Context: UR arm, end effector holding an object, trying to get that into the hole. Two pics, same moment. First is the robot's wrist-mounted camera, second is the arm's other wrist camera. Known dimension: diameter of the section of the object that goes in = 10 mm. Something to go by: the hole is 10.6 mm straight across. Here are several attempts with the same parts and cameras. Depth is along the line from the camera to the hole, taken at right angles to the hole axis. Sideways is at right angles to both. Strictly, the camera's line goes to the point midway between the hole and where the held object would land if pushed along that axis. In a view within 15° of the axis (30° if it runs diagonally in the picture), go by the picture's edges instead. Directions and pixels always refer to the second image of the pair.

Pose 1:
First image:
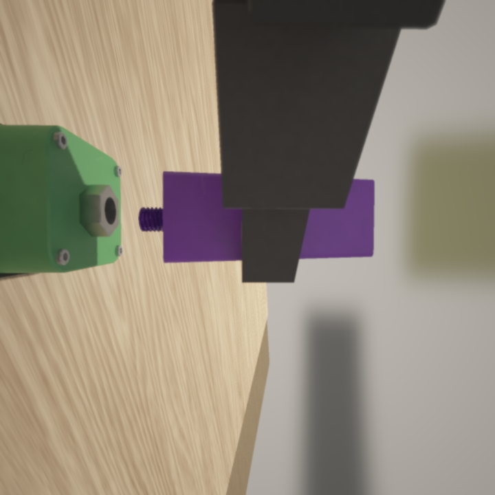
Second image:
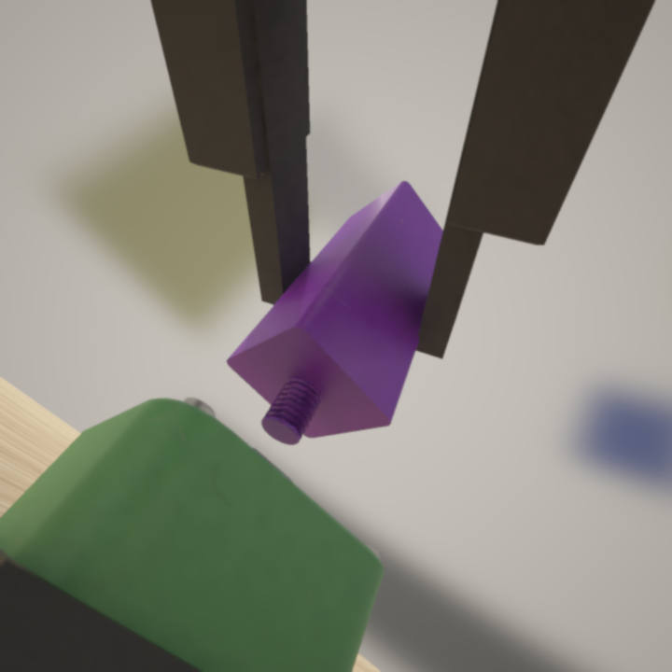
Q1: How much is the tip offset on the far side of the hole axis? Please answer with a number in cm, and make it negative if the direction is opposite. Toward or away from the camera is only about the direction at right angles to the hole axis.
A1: 0.41

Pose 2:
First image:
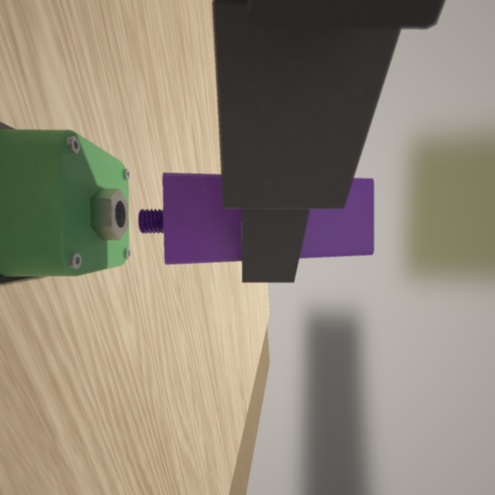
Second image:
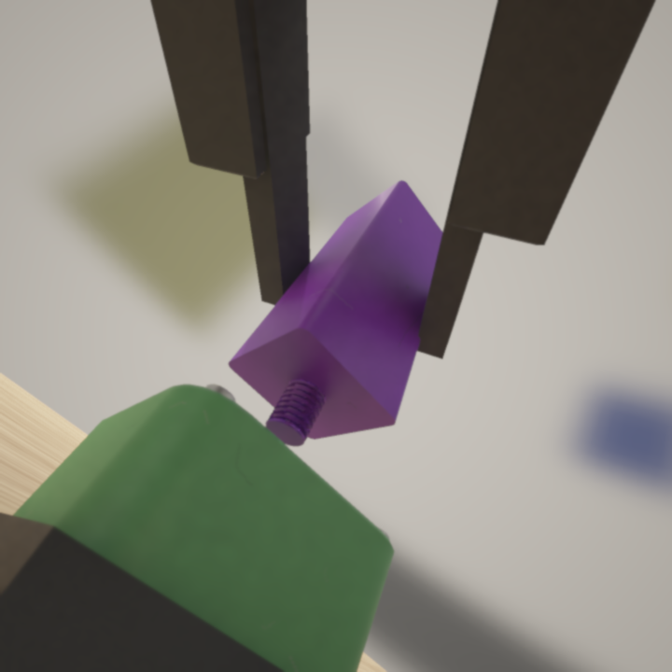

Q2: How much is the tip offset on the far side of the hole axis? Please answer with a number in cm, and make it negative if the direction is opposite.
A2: 0.27

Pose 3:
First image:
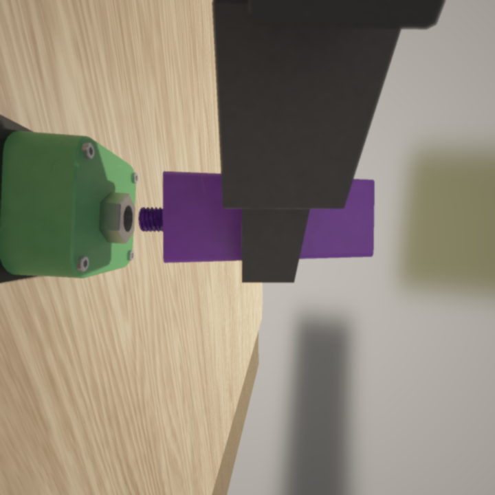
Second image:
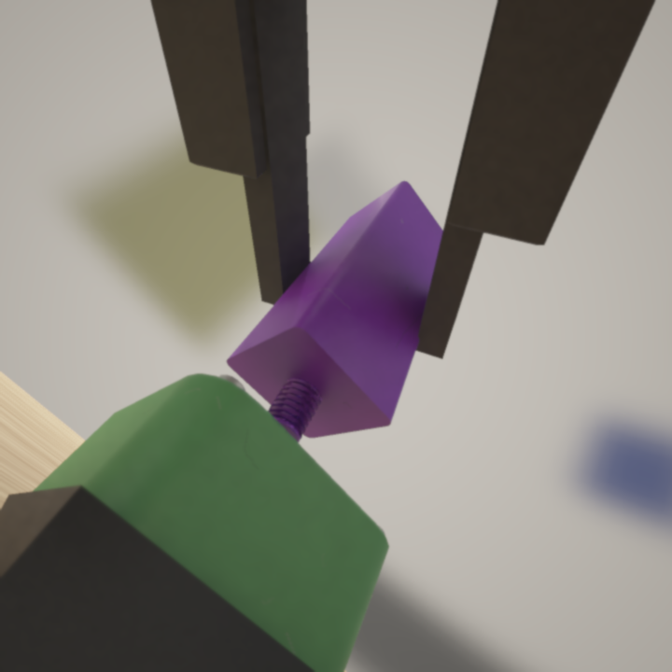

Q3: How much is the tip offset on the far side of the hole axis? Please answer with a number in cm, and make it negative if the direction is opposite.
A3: 0.01

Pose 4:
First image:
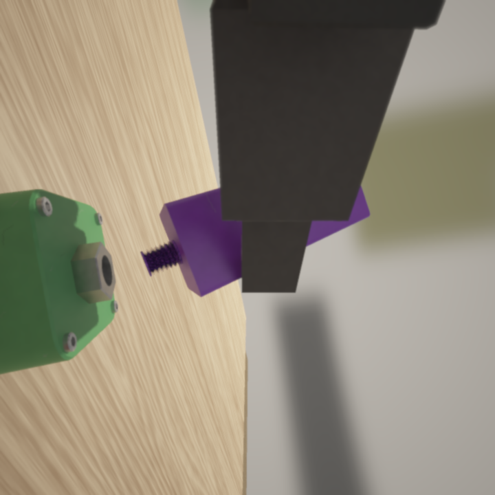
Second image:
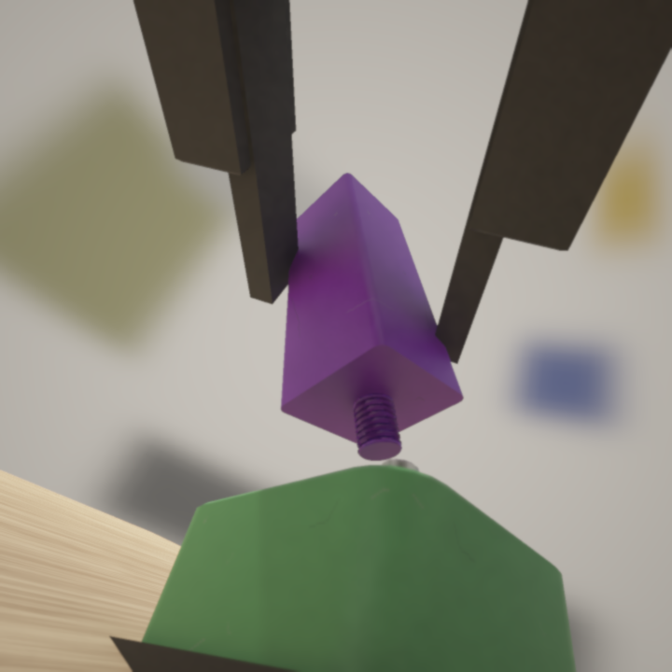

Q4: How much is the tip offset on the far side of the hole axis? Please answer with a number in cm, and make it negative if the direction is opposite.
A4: 0.19
